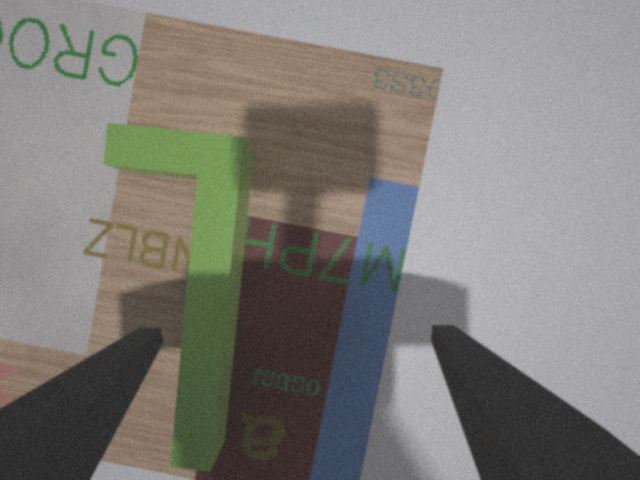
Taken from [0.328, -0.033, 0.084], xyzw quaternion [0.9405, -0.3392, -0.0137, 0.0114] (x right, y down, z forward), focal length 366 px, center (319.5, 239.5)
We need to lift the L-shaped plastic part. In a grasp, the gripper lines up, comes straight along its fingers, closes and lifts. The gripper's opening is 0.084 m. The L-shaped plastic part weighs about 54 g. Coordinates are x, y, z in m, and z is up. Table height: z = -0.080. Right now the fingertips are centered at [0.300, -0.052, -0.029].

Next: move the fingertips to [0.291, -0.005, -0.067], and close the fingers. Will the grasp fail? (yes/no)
no

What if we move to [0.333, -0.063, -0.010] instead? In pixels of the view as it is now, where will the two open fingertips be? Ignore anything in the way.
[252, 306] and [581, 302]

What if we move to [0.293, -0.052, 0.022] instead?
[0, 443] and [482, 441]

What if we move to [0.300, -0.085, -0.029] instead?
[229, 413] and [498, 412]

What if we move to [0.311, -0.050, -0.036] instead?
[191, 301] and [446, 298]

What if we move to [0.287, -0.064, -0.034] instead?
[163, 380] and [419, 379]
